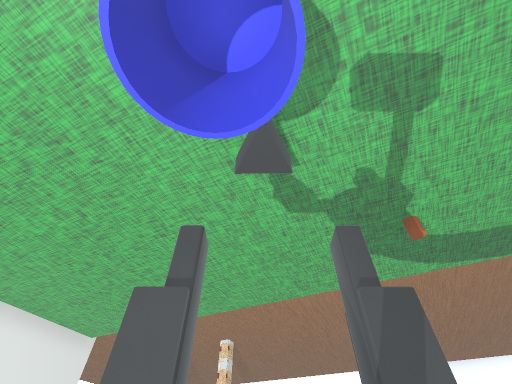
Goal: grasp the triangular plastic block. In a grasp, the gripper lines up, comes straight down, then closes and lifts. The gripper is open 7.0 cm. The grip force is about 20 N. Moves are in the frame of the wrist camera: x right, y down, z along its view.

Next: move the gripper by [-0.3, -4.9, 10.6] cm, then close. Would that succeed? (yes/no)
yes
